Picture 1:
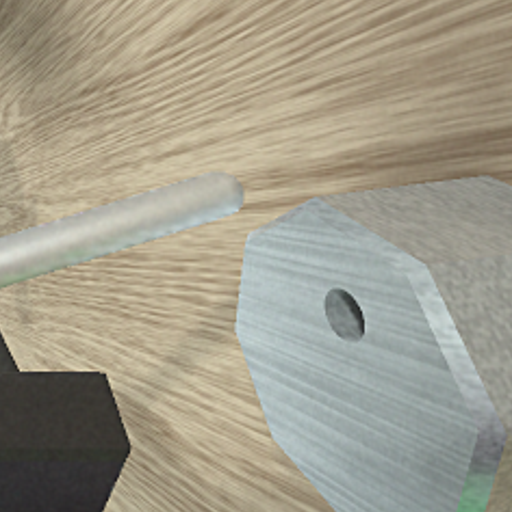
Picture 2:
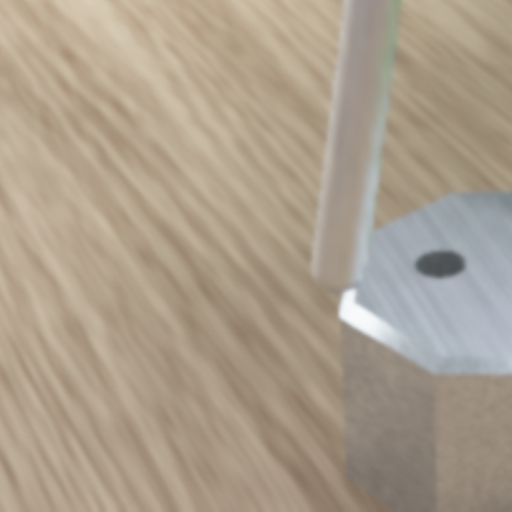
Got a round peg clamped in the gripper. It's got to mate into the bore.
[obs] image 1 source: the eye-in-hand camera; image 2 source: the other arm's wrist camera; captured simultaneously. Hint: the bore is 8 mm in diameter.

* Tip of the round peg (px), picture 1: (238, 187)
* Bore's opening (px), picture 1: (343, 315)
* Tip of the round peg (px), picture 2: (336, 290)
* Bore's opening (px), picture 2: (440, 264)
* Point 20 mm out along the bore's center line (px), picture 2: (439, 146)
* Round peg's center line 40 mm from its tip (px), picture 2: (371, 21)
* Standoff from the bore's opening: 6.7 mm
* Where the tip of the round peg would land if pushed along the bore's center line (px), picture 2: (337, 331)
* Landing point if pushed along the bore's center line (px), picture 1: (277, 182)
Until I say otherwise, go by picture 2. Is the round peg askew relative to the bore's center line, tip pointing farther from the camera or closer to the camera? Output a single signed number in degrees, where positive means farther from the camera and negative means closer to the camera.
-5
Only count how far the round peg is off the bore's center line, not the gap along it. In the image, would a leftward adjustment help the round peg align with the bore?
No
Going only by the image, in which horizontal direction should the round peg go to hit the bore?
Rightward
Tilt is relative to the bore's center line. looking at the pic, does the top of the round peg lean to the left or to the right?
right
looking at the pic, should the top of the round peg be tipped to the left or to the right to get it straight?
left
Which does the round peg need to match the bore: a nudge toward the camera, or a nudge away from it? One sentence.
It needs a nudge away from the camera.
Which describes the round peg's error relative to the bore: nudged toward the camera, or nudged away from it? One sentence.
It's nudged toward the camera.
